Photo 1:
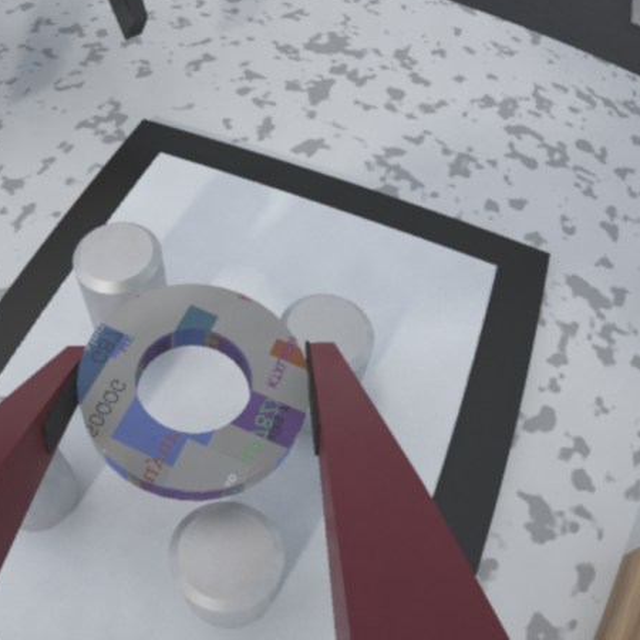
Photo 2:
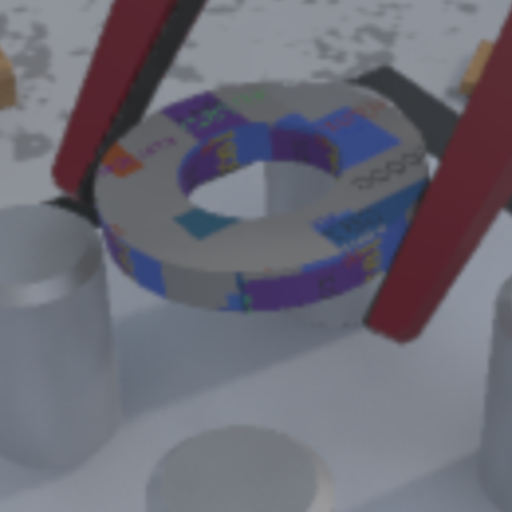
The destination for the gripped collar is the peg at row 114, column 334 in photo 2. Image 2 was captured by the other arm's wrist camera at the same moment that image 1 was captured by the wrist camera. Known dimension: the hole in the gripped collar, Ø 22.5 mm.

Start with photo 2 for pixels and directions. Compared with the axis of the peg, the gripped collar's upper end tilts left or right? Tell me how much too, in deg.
Left, 4 deg
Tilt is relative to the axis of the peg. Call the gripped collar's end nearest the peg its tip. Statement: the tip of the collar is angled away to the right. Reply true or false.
true
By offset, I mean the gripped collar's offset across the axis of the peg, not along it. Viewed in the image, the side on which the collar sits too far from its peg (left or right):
Left
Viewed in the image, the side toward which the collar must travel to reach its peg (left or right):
Right
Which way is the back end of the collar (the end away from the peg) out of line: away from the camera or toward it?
Away from the camera
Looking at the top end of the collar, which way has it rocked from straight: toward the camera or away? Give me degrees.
Away from the camera, 2°
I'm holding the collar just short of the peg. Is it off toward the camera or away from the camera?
It's off toward the camera.
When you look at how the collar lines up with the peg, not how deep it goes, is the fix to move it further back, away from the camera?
Yes
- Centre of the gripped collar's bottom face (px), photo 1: (193, 394)
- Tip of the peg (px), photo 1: (225, 553)
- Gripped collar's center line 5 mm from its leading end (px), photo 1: (193, 382)
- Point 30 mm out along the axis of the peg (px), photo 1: (220, 510)
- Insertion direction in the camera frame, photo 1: [-0.04, 0.56, 0.82]
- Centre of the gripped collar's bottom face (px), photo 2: (265, 207)
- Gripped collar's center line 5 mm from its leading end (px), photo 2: (261, 177)
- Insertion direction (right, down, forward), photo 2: [0.00, 0.81, 0.58]
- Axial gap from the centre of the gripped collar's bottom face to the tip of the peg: 5 mm
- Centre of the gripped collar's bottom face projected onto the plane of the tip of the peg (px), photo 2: (265, 236)
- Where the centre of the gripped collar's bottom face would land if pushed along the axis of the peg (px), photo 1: (194, 405)
